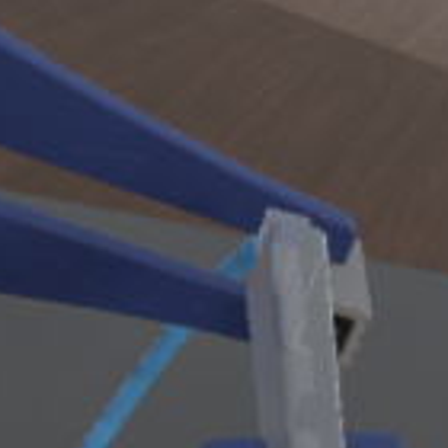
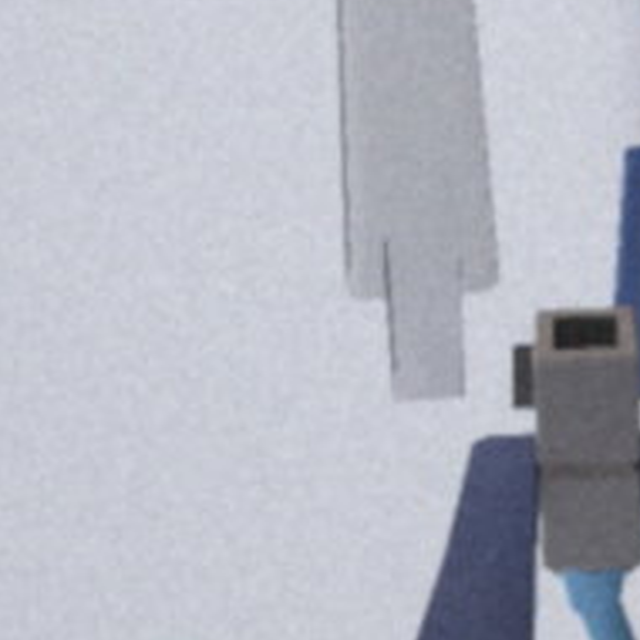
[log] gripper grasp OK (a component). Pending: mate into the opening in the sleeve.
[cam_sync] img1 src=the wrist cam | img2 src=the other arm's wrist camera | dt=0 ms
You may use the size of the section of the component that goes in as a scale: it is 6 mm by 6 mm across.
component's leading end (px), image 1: [282, 231]
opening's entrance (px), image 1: [327, 331]
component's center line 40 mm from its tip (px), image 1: [299, 405]
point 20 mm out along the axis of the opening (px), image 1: [334, 414]
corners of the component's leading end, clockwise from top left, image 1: [267, 206], [310, 217], [297, 256], [255, 245]
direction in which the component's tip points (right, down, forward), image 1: [-0.05, -0.29, 0.96]
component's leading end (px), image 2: [429, 382]
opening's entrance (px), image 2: [585, 331]
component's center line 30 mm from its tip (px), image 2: [408, 44]
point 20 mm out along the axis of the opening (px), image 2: [578, 133]
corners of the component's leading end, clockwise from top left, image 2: [395, 367], [464, 362], [465, 397], [393, 403]
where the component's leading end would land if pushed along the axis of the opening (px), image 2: [431, 408]
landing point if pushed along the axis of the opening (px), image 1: [282, 223]

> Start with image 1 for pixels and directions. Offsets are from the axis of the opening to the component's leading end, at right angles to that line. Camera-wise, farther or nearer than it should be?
Nearer

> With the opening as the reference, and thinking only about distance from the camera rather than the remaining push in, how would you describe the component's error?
Closer to the camera than the target

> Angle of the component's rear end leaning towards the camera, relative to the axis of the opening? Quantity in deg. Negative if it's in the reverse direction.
-0.9

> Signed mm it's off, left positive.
5 mm

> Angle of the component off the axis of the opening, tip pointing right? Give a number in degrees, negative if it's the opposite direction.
-1.9
